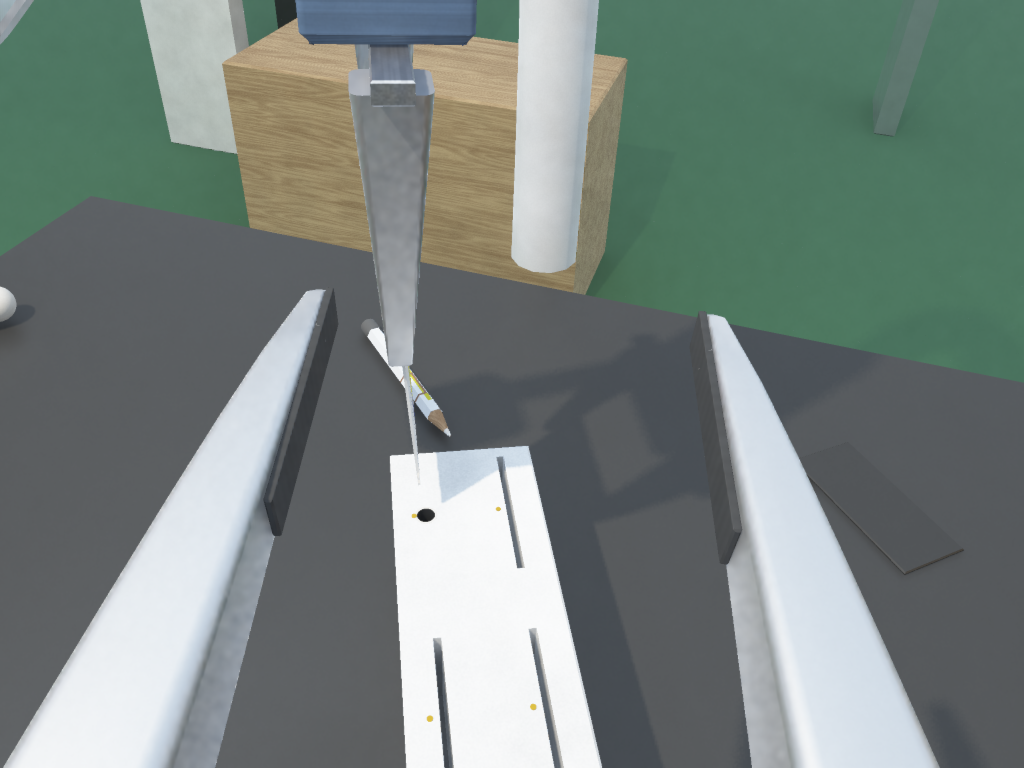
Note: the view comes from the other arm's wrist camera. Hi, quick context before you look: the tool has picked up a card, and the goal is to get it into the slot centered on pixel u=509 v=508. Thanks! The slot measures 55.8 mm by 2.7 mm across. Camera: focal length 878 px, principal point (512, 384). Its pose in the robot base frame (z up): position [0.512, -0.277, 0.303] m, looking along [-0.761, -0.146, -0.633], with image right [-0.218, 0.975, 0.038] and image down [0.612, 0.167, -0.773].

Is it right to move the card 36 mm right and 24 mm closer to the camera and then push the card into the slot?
Not yet. Swing the card's top 3.6 degrees right, pivoting on its tip. Then make that move, and guide it straight in.
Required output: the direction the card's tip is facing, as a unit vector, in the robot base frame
[-0.02, 0.06, -1.00]
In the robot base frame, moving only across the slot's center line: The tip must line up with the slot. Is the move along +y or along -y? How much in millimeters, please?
+y, 41 mm
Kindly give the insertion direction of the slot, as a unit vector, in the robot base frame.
[0.00, 0.00, -1.00]
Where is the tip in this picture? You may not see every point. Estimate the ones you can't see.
(415, 434)
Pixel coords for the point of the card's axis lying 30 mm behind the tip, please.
(406, 373)
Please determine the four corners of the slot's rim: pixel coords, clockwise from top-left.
(496, 456), (503, 456), (525, 567), (517, 568)
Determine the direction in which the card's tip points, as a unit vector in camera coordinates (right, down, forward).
[0.03, 0.77, 0.64]
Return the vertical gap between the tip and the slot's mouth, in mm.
15 mm
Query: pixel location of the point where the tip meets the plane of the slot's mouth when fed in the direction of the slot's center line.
(416, 463)
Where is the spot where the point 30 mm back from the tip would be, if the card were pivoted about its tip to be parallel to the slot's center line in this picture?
(412, 372)
